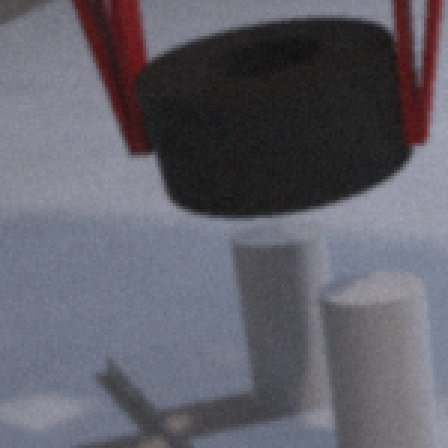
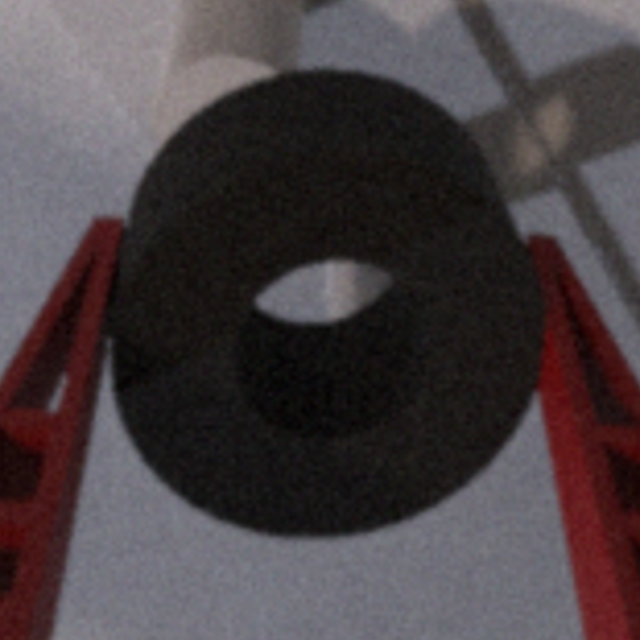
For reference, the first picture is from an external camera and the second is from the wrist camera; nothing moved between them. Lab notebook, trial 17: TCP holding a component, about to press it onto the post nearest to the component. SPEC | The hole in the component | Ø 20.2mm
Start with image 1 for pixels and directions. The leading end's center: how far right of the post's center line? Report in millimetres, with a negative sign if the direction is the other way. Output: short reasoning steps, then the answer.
Leading end at (291, 167), post at (371, 287)
Gap along the axis ≈ 22.7 mm
Pushed straight on, it lands at (307, 288)
Its miss has a component of 63.7 px left
Scale that way ≈ 5.46 px/mm
Offset = 63.7 / 5.46 = 11.7 mm
So: -11.7
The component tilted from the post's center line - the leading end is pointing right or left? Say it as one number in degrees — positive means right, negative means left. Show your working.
Leading end at (291, 167)
20 mm back along its center line: (265, 58)
If it were straight, that would be at (277, 53)
The difference has a component of 11.6 px left
At about 5.9 px/mm, that's 11.6 / 5.9 = 2.0 mm
Its tail end leans asin(2.0 / 20) = 6° that way, so its leading end points right
So: 6
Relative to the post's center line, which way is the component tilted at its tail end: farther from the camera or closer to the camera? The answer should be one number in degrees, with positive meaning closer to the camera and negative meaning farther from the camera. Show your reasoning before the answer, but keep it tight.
If it were straight, the component would be seen about 78° from end-on
It's seen about 70° from end-on
Its tail end leans 78 - 70 = 8° closer to the camera, so its leading end points farther from the camera
So: 8
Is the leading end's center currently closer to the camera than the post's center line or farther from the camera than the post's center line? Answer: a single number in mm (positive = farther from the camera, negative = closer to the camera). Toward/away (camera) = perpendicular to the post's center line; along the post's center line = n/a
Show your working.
Image 1: leading end at (291, 167), post at (371, 287)
Image 2: leading end at (317, 245), post at (226, 120)
Let g be the gap along the axis, d the offset away from image 1's camera, and s the offset to the right in image 1
s ≈ -11.6 mm
In image 1 it looks 22.7 mm out along the axis: 0.96 g + 0.29 d + 0.01 s = 22.7
In image 2 it looks 13.2 mm out along the axis: 0.57 g + 0.8 d + 0.21 s = 13.2
Solving: g = 22.8 mm, d = 3.3 mm
So: 3.3
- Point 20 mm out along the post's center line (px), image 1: (359, 181)
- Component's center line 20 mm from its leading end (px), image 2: (332, 349)
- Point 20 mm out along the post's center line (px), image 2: (215, 218)
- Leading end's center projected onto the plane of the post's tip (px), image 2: (317, 131)
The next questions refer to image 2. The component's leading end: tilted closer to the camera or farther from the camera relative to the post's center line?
Farther
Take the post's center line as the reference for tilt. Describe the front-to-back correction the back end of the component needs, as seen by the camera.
Leaning away from the camera
